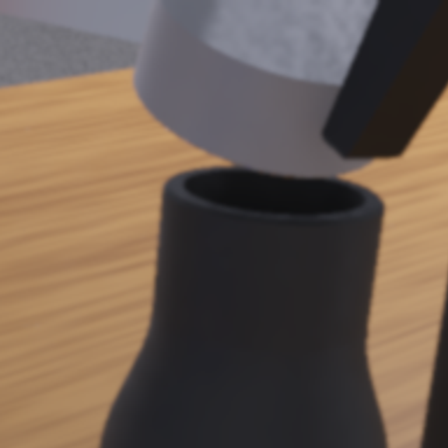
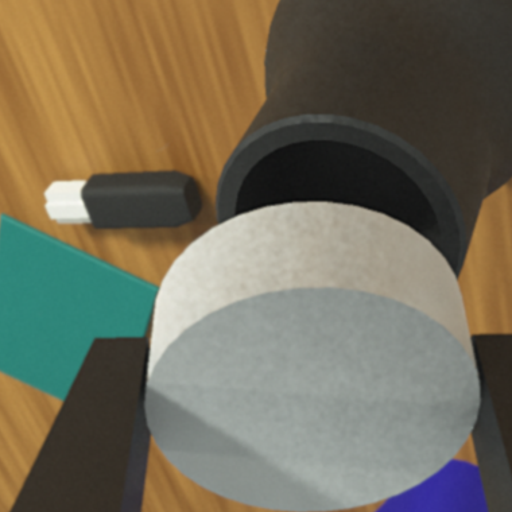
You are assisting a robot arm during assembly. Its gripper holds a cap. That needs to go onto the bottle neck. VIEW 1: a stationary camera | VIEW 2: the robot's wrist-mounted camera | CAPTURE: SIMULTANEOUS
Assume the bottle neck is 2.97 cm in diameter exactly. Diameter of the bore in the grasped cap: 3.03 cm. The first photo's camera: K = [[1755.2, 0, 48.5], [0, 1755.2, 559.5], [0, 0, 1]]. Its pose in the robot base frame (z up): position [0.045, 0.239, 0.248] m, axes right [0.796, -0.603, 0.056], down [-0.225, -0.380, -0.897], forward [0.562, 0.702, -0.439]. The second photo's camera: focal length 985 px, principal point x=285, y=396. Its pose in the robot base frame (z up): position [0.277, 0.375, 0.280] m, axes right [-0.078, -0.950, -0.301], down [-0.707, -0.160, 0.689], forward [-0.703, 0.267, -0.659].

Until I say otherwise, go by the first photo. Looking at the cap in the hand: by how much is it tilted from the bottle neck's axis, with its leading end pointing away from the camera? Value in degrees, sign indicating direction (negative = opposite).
+15
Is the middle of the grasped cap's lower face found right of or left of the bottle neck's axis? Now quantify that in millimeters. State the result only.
3.1 mm left
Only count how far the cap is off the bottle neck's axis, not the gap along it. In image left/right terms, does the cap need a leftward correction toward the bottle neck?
No
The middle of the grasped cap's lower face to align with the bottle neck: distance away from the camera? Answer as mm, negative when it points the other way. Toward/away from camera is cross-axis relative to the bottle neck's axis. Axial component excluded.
+2.9
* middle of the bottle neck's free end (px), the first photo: x=273, y=191
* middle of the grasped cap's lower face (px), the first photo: x=258, y=107
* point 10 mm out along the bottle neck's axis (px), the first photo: x=282, y=115
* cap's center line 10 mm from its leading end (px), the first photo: x=281, y=36
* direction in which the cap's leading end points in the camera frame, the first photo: [-0.21, 0.72, 0.66]
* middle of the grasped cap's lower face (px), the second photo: x=308, y=326
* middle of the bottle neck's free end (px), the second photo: x=335, y=235
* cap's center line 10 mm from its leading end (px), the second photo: x=311, y=393
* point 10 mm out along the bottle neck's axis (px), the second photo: x=310, y=289
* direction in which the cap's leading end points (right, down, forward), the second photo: [-0.01, -0.74, 0.68]
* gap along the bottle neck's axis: 11.2 mm
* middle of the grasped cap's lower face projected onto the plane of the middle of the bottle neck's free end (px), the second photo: x=335, y=264
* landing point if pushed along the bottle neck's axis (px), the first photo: x=249, y=194
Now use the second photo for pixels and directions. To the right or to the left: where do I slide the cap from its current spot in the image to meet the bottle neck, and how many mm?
To the left, 1.4 mm
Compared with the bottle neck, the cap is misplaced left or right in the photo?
Right
